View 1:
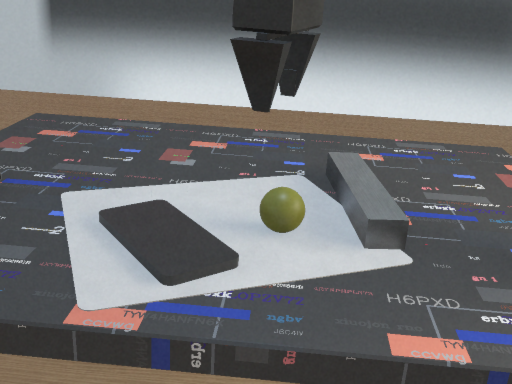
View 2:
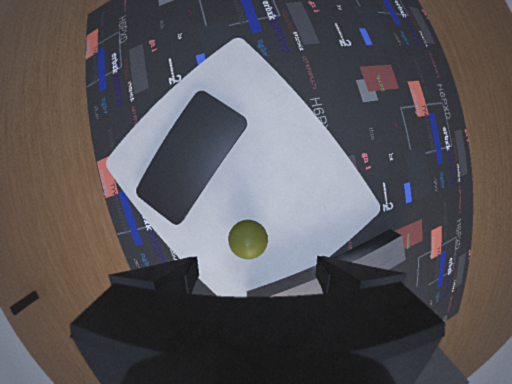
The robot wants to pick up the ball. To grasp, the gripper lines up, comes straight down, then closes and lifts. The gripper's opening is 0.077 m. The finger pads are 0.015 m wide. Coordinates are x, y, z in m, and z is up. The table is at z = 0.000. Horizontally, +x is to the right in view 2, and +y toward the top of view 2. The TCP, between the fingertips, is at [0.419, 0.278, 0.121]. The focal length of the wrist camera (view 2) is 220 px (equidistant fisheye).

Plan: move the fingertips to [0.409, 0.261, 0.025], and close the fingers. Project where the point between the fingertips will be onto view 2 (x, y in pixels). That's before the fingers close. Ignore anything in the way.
[247, 240]

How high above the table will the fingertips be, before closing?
0.025 m

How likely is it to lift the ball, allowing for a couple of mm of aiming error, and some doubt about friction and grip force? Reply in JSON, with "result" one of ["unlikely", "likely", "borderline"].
{"result": "likely"}
